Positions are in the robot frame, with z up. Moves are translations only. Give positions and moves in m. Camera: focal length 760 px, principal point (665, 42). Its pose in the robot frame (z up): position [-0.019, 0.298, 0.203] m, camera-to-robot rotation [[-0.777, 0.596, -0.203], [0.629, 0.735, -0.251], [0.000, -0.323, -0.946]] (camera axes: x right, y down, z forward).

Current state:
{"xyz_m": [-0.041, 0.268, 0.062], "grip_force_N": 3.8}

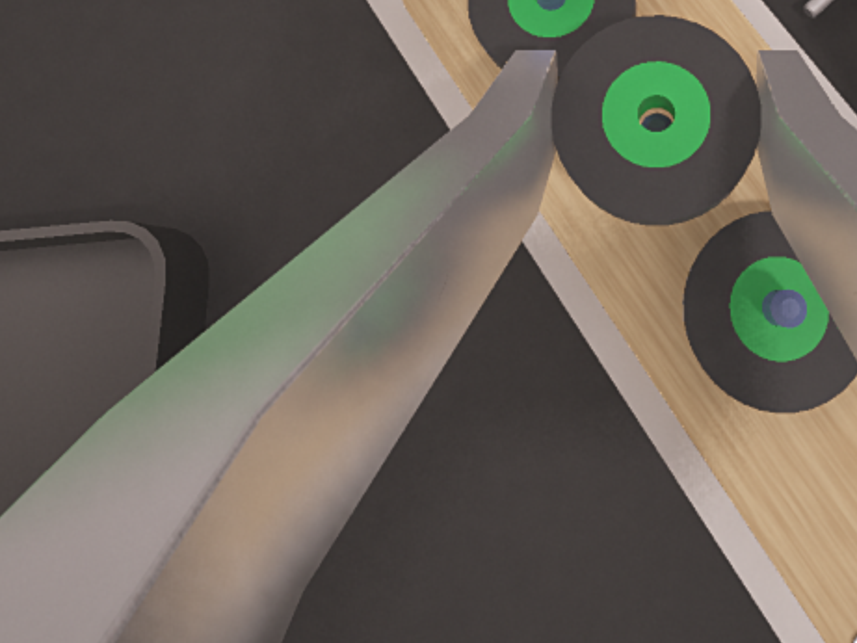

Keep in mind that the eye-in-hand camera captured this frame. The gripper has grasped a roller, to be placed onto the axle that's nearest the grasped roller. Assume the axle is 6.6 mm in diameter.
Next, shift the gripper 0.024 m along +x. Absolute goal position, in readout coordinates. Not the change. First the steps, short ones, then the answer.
Now at [-0.041, 0.268, 0.062]
Move by [0.024, 0.000, 0.000]
x: -0.041 + 0.024 = -0.017
y: 0.268 + 0.000 = 0.268
z: 0.062 + 0.000 = 0.062
So: [-0.017, 0.268, 0.062]

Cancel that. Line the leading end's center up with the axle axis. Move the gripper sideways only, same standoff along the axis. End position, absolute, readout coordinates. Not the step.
[-0.041, 0.268, 0.062]
